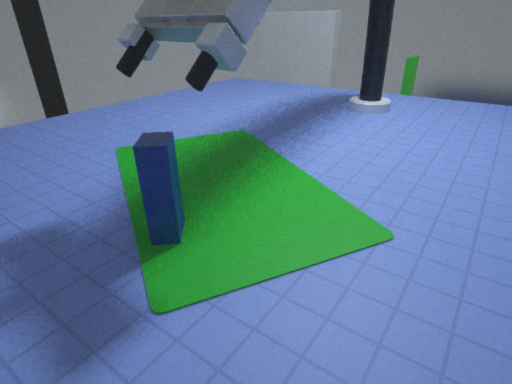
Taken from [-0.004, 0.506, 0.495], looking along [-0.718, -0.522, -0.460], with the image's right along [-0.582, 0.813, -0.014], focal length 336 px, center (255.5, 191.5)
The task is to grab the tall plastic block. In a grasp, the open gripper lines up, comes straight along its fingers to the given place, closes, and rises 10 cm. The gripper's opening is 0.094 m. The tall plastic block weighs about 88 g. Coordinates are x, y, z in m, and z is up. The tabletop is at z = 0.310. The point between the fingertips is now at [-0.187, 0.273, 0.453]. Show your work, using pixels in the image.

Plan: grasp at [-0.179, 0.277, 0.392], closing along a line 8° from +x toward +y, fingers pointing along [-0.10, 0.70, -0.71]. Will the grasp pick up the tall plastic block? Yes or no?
Open fingertips: [118, 171] and [192, 136]
Their height above the table: 0.082 m
Way in: clear.
The fingers overlap it by 0.025 m from their tips.
Width at the pads: 0.046 m
Once gripped, the pads press on it about 5° from head-on.
Weight: about 88 g
Center of mass: [162, 189]
The pads can hold that.
Answer: Yes
